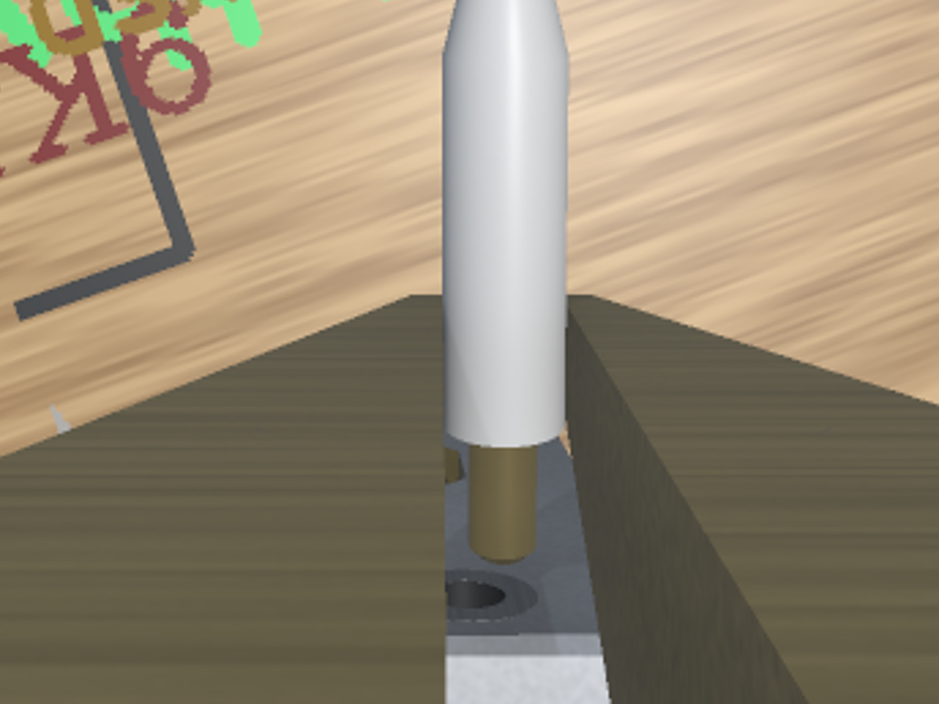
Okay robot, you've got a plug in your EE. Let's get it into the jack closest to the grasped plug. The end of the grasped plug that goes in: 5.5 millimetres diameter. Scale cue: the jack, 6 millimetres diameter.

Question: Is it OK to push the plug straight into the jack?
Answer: Not yet. Tilt the plug's back end 8° away from the camera, pivoting on its tip. Move the plug 2.7 mm left and 4.1 mm toward the camera. Then slide it straight in.
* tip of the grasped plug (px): (502, 553)
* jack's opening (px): (467, 594)
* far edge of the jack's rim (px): (468, 581)
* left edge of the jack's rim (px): (429, 593)
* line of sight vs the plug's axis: 63°
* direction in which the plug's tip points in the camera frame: [0.00, 0.99, 0.13]
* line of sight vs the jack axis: 70°
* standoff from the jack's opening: 2.0 mm
